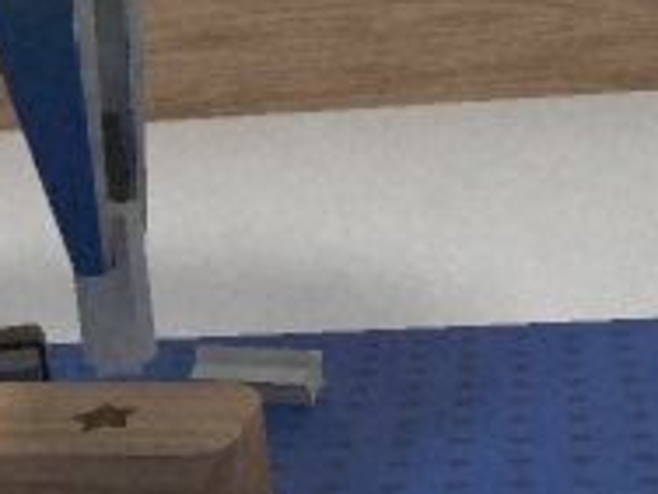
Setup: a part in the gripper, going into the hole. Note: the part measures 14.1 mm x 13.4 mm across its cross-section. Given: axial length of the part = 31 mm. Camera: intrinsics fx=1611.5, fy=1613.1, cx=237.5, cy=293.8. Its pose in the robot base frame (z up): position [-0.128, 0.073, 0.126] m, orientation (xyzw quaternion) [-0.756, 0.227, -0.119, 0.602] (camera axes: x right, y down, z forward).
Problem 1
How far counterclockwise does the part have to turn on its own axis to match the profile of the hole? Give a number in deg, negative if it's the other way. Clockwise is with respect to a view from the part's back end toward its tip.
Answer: 0

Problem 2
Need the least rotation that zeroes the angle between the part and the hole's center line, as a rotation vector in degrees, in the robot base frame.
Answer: [-2, -1, 0]

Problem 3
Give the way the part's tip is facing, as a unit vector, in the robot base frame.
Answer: [0.04, 0.09, -0.99]

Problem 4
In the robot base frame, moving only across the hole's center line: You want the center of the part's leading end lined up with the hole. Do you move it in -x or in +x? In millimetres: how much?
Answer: -x, 4 mm

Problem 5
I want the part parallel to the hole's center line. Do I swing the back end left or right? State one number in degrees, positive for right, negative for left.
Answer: -2

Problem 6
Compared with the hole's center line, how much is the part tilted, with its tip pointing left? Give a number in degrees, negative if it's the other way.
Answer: 2
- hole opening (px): (104, 417)
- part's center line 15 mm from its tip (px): (112, 290)
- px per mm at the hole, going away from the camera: 2.0
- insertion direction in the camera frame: [0.12, 0.94, 0.33]
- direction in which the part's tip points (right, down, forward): [0.09, 0.94, 0.34]

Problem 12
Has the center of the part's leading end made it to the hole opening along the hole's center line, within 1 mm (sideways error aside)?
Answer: no
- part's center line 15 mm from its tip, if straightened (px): (109, 290)
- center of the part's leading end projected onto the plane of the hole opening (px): (128, 416)
